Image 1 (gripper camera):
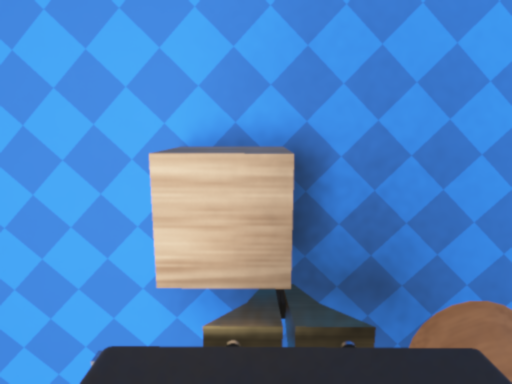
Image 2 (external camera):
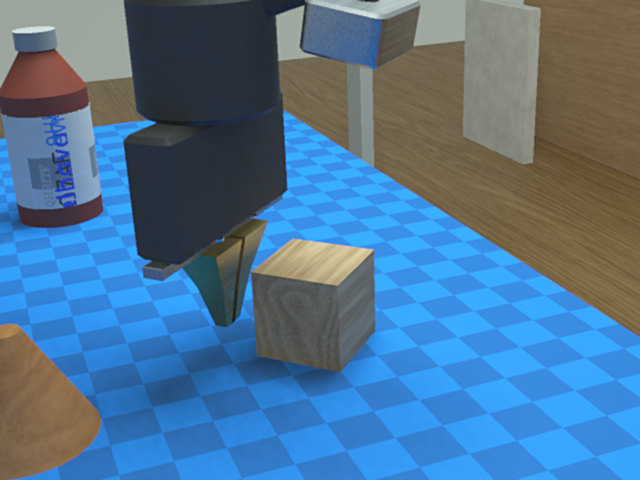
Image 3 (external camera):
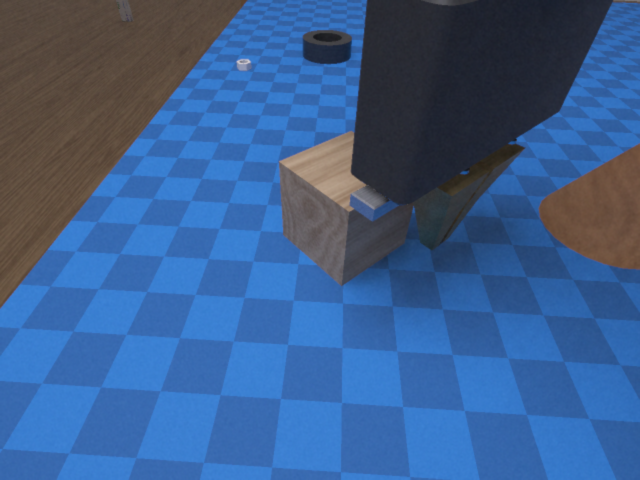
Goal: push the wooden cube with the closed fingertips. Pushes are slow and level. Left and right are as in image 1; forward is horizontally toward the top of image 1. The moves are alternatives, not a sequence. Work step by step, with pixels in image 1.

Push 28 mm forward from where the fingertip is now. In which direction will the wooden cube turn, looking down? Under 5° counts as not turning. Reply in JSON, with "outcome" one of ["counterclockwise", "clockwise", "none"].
Center of mass: (228, 207)
Path: (278, 290) to (279, 232)
Looking along the push, its line passes 22 mm right of the center of mass.
Pushing on the right turns it counterclockwise.
Answer: {"outcome": "counterclockwise"}

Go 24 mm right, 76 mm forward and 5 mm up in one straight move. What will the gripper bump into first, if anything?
Path of the gripper's tip: (278, 290) to (340, 124)
Height above the table: 16 mm to 21 mm
After 9 mm, a finger hits the wooden cube at (242, 287).
Answer: The wooden cube

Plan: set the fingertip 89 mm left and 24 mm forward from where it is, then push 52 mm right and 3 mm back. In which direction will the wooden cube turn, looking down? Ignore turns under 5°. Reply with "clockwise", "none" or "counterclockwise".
Center of mass: (228, 207)
Path: (83, 239) to (198, 245)
Looking along the push, its line passes 21 mm right of the center of mass.
Pushing on the right turns it counterclockwise.
Answer: counterclockwise

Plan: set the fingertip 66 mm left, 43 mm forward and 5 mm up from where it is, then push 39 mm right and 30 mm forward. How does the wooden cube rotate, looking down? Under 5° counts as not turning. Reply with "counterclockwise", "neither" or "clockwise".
Center of mass: (228, 207)
Path: (126, 201) to (215, 129)
Looking along the push, its line passes 28 mm left of the center of mass.
Pushing on the left turns it clockwise.
Answer: clockwise

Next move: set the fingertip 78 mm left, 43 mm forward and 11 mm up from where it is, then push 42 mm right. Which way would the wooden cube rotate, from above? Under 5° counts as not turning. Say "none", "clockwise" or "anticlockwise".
Center of mass: (228, 207)
Path: (90, 206) to (193, 207)
Looking along the push, its line passes 1 mm left of the center of mass.
That leaves almost no lever to turn it.
Answer: none
